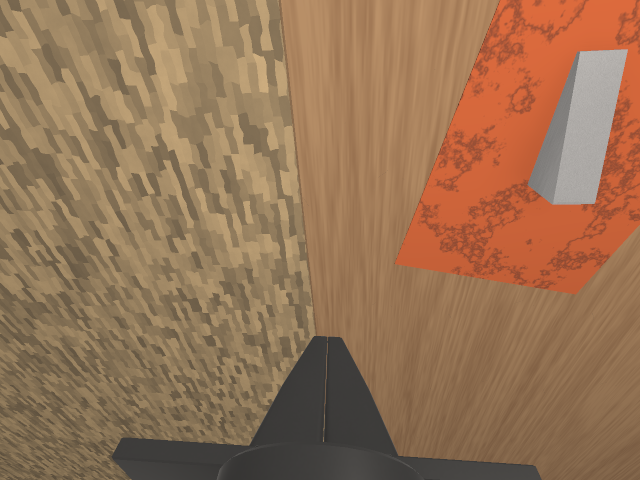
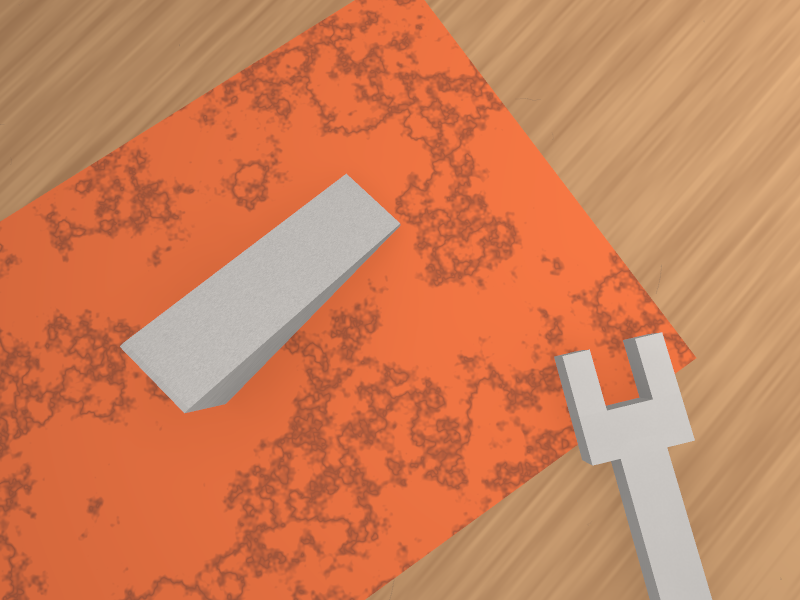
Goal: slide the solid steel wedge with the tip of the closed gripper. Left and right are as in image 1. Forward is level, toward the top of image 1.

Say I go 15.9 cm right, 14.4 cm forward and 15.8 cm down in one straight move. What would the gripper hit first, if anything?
Nothing
